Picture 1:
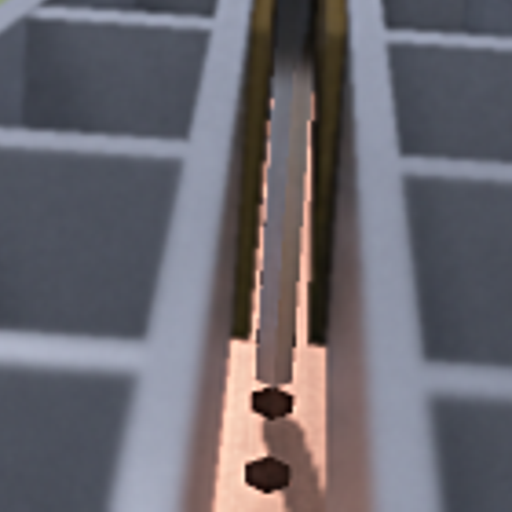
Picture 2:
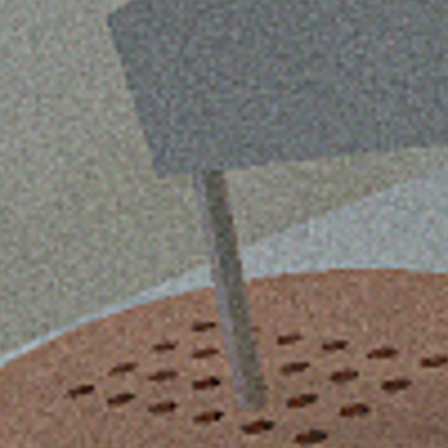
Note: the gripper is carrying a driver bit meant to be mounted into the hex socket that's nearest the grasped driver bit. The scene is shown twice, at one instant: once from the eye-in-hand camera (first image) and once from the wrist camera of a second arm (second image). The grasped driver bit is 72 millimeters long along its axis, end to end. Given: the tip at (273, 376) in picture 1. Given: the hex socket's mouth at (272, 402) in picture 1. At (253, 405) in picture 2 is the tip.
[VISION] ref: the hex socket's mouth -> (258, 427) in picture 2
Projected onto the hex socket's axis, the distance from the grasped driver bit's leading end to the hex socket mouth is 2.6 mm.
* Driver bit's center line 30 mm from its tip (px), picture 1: (294, 48)
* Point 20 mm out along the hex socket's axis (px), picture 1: (285, 191)
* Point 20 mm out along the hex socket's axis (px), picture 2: (223, 254)
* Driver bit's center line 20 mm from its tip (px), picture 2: (218, 231)
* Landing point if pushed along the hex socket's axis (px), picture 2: (257, 427)
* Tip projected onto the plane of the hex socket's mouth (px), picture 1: (272, 402)
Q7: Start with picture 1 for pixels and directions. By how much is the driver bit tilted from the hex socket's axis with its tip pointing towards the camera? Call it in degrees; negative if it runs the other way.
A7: 0
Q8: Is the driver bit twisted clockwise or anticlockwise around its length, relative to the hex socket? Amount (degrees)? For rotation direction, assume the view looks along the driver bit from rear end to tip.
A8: Hard to tell from this view: somewhere between 4 degrees clockwise and 25 degrees anticlockwise. I'd look again from closer, or from another side.
